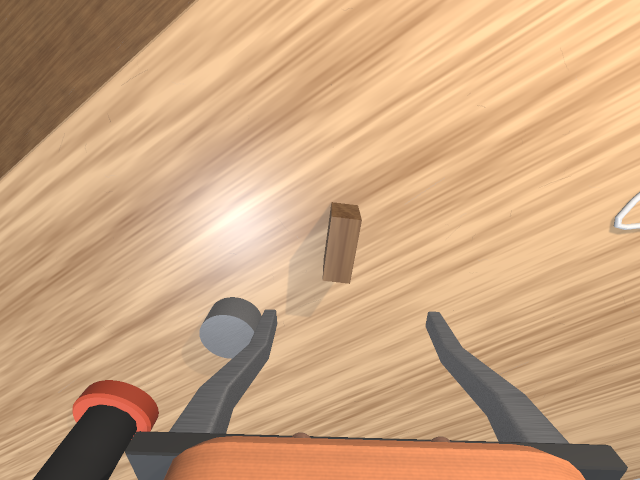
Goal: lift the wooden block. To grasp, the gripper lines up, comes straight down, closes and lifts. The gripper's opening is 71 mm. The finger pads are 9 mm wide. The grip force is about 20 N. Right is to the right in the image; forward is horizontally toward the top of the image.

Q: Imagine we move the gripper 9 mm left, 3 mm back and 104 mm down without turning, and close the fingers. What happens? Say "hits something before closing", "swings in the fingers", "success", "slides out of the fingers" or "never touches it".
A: success
